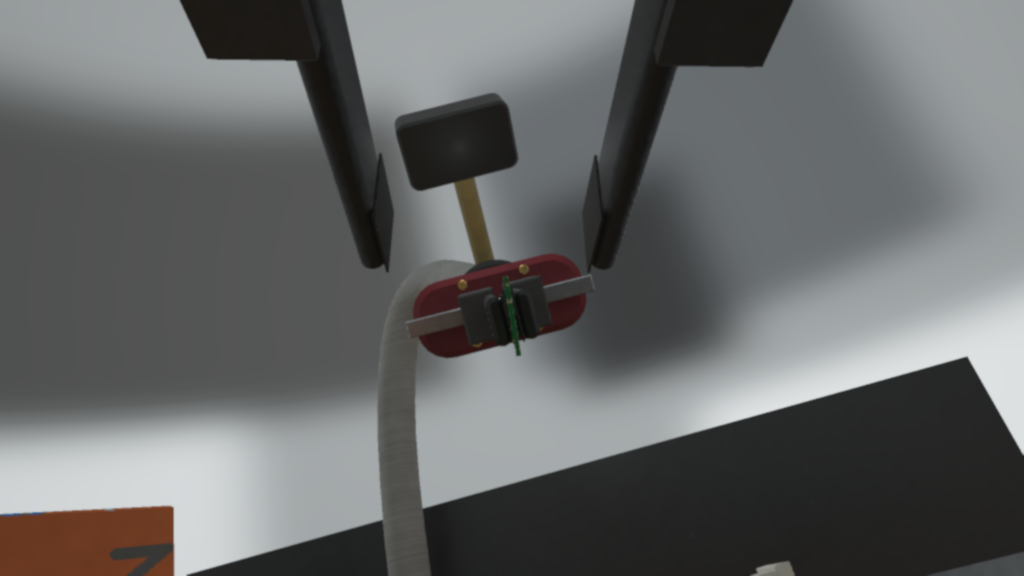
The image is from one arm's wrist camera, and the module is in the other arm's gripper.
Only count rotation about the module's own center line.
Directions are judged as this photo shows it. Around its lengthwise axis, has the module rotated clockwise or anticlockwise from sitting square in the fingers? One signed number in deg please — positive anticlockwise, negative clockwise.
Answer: -5

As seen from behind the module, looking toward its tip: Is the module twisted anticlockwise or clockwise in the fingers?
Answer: Anticlockwise

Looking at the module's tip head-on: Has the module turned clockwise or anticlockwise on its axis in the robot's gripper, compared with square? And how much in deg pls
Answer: Clockwise, 5 degrees

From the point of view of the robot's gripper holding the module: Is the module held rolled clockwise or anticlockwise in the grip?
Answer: Anticlockwise
